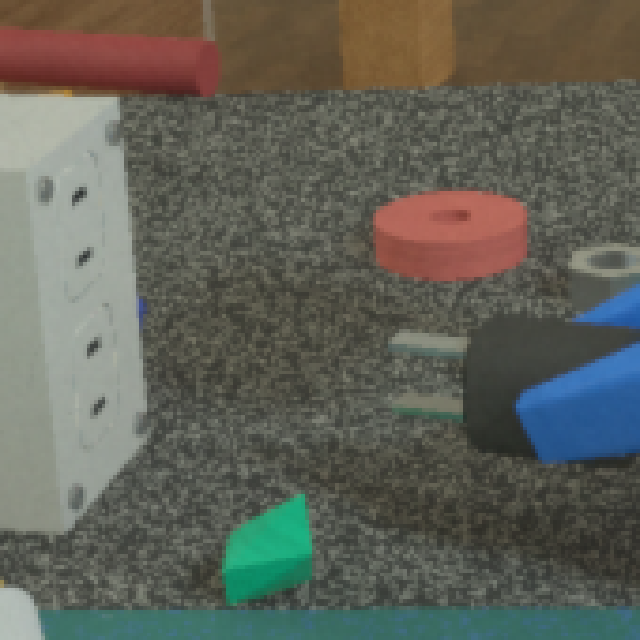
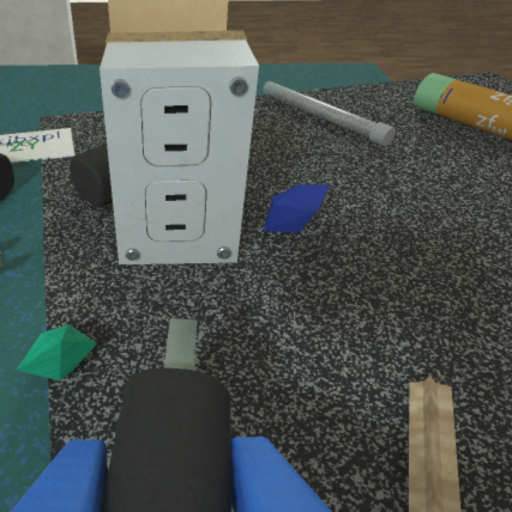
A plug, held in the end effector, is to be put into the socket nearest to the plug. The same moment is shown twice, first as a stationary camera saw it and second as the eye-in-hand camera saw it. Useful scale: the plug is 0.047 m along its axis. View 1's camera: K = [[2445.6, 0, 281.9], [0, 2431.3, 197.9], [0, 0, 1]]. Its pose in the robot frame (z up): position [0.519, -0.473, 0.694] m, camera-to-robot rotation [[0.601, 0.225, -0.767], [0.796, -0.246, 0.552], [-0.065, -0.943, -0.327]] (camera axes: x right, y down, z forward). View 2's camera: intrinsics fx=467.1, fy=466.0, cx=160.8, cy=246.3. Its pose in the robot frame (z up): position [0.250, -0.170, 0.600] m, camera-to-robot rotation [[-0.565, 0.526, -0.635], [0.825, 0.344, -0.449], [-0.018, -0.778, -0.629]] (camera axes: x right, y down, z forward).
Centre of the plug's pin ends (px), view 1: (394, 371)
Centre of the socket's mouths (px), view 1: (96, 376)
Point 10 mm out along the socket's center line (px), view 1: (143, 380)
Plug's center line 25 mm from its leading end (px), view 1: (520, 386)
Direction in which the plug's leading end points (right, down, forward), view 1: [-0.91, -0.08, 0.42]
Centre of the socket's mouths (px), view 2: (175, 212)
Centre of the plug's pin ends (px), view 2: (183, 337)
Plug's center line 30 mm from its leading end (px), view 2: (171, 457)
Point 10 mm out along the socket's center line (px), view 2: (176, 229)
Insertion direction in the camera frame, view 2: [-0.01, -0.63, 0.78]
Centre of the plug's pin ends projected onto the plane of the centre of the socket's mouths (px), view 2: (175, 199)
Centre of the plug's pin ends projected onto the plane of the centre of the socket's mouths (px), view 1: (93, 350)
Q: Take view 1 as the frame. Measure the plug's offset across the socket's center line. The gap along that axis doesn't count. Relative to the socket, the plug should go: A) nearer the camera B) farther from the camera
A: B
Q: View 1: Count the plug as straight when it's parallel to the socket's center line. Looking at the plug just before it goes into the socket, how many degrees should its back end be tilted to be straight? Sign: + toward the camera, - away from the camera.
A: -6°
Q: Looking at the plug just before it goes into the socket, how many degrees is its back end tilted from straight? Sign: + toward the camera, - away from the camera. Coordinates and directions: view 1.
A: +6°
